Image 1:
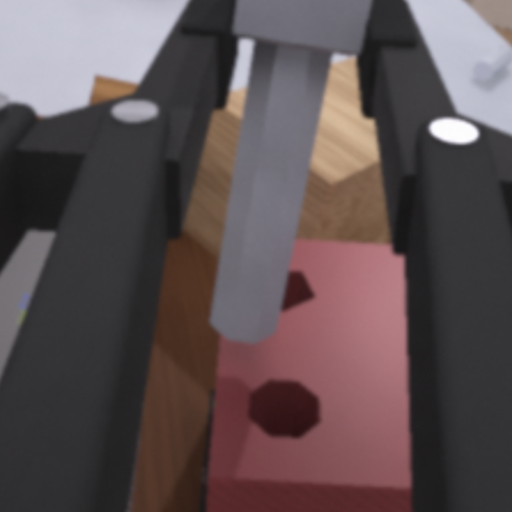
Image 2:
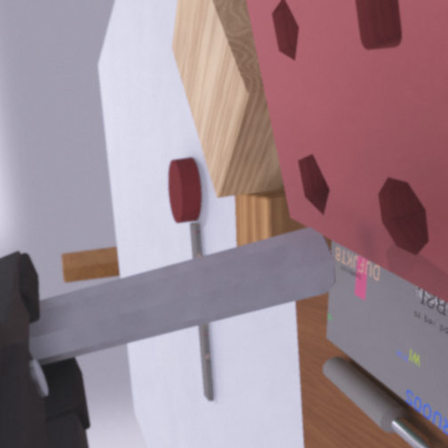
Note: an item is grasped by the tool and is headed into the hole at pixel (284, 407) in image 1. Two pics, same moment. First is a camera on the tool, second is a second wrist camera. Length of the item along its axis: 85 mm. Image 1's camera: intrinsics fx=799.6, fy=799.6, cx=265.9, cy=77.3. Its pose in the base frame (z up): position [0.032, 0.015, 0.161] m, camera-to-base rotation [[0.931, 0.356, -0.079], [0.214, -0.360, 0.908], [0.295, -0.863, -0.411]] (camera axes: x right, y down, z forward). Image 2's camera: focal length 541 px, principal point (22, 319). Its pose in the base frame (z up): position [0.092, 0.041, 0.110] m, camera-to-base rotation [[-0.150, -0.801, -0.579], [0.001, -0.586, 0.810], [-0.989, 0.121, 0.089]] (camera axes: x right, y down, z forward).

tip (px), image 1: (243, 319)
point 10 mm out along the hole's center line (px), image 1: (289, 365)
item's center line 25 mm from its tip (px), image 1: (263, 207)
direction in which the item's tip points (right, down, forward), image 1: [-0.15, 0.89, 0.43]
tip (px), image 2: (319, 259)
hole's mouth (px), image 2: (402, 216)
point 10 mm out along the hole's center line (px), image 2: (339, 237)
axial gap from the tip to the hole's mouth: 9.4 mm
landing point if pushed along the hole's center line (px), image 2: (370, 242)
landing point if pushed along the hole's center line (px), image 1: (240, 357)
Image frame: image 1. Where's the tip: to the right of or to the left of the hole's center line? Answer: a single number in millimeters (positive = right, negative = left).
-8.8
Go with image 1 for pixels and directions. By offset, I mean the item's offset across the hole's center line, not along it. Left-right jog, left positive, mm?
-8.8 mm
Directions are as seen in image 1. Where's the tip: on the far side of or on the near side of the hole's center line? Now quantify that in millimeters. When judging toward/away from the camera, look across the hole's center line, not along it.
10.8 mm to the far side
